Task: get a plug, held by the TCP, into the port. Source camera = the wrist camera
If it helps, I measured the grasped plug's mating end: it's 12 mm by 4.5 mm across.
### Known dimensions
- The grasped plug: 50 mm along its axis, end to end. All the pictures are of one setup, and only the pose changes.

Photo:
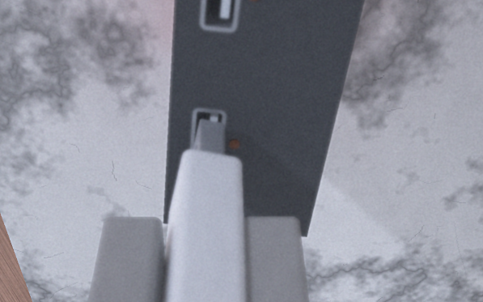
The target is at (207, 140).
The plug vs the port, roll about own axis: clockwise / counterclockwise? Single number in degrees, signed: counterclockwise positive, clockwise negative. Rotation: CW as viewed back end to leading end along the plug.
-7.3
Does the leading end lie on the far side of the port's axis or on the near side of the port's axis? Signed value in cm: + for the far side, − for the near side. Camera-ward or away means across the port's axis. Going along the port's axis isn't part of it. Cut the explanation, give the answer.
0.00
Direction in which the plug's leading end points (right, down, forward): [0.00, -0.68, 0.73]
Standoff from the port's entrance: 0.22 cm

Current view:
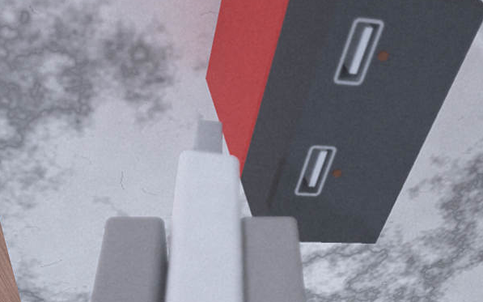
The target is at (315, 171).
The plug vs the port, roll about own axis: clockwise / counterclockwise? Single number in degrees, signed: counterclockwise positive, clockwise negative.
3.2
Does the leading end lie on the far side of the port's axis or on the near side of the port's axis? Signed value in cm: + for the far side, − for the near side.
-2.42
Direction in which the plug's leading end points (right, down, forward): [0.00, -0.68, 0.73]
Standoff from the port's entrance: 0.95 cm

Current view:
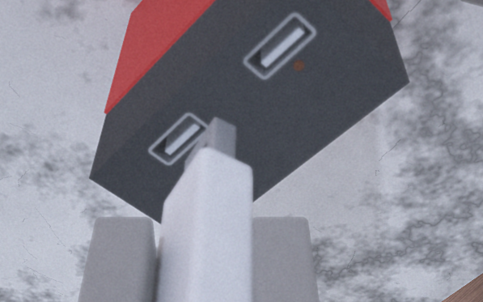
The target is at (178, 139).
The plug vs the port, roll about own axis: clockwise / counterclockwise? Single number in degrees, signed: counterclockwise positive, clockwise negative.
13.3
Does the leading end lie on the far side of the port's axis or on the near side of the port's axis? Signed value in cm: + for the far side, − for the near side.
-0.75
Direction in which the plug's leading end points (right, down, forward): [0.02, -0.70, 0.71]
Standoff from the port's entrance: 1.03 cm

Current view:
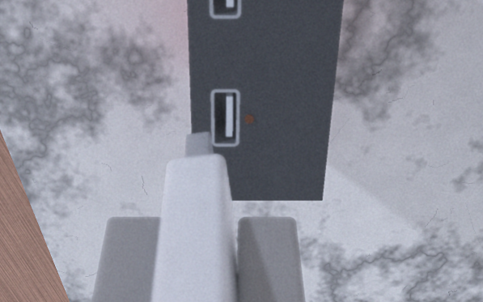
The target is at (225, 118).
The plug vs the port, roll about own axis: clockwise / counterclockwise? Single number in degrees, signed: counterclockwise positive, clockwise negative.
7.7
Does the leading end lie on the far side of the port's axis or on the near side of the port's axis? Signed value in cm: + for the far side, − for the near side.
-0.16
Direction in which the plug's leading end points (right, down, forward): [-0.02, -0.59, 0.81]
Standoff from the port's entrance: 2.12 cm

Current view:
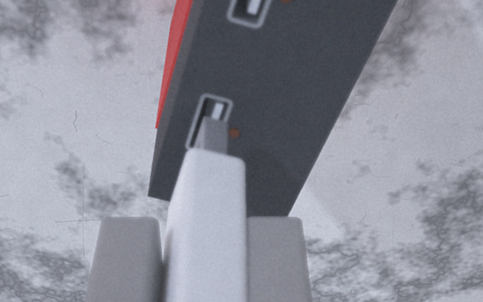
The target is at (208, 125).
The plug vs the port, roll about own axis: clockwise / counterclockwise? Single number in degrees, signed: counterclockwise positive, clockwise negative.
0.0
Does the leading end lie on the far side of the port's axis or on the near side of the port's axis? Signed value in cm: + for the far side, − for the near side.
-0.01
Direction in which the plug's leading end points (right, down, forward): [0.01, -0.71, 0.71]
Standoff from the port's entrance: 0.60 cm

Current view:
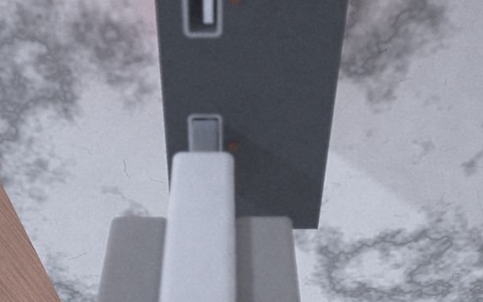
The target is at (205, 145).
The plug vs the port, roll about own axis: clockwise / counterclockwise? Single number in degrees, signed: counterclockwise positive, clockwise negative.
0.0
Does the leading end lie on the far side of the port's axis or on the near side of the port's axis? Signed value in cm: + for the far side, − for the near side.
0.00
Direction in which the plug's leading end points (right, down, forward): [0.00, -0.68, 0.73]
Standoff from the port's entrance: 0.05 cm

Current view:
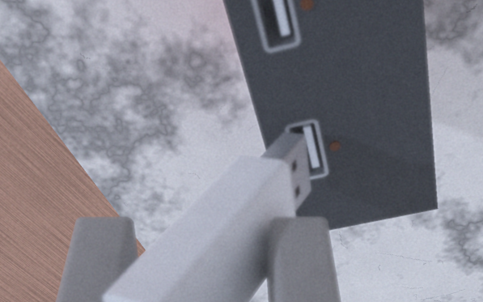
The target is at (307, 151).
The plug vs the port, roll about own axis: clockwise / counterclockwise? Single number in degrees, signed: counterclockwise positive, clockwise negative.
-3.7
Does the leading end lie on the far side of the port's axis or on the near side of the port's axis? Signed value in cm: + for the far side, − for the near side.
-0.09
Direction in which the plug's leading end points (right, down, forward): [0.49, -0.56, 0.67]
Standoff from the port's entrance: 0.39 cm

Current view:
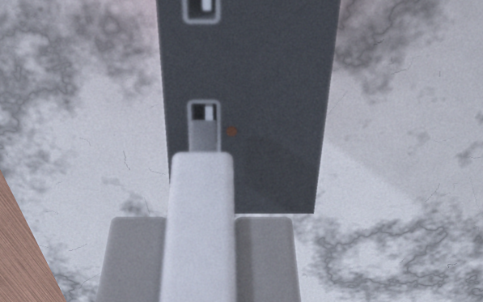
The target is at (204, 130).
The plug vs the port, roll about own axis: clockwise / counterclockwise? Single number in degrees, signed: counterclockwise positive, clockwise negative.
0.0
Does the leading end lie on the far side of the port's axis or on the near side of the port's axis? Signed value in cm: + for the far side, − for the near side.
0.00
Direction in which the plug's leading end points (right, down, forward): [-0.01, -0.69, 0.73]
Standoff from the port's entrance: 0.53 cm
